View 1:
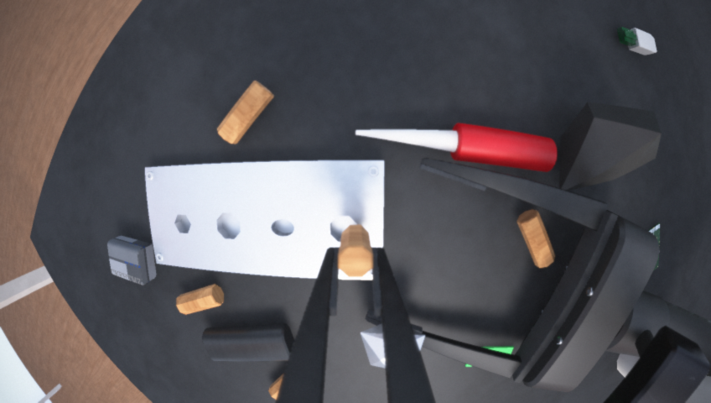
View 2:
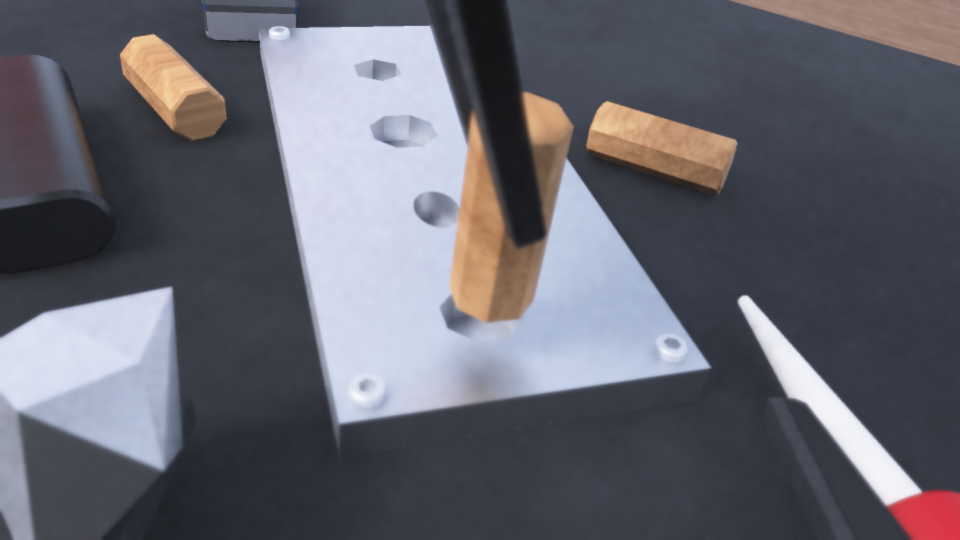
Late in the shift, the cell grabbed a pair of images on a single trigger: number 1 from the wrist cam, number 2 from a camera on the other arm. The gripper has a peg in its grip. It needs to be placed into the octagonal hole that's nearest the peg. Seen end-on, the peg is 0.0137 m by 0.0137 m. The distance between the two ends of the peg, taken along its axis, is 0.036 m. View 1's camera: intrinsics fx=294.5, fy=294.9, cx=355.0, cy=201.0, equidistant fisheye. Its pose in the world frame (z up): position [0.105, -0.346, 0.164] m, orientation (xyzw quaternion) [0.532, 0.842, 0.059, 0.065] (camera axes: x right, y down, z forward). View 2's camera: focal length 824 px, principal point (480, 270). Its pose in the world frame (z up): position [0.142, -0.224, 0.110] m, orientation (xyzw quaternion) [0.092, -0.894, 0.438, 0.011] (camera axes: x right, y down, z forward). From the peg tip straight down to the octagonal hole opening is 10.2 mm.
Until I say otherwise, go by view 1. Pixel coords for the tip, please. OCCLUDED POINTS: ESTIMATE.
(355, 237)
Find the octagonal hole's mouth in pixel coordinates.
(343, 229)
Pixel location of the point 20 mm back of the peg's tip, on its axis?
(355, 249)
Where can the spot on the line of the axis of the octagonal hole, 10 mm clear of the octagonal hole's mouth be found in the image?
(341, 234)
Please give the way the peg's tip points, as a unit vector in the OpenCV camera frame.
[0.00, -0.16, 0.99]
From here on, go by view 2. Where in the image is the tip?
(490, 296)
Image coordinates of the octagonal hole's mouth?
(481, 312)
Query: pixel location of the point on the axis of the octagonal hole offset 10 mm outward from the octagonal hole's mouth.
(487, 271)
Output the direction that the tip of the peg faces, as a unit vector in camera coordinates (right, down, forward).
[-0.12, 0.75, 0.65]
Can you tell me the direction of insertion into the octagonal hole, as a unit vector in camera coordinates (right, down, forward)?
[-0.10, 0.78, 0.62]
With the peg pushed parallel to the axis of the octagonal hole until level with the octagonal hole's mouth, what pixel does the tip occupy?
(484, 339)
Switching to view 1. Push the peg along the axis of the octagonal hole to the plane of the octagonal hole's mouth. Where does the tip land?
(356, 231)
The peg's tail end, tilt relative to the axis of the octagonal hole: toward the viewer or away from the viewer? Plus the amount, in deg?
Toward, 1°
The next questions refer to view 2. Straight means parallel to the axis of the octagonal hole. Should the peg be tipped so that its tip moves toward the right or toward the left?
Its tip should move toward the right.
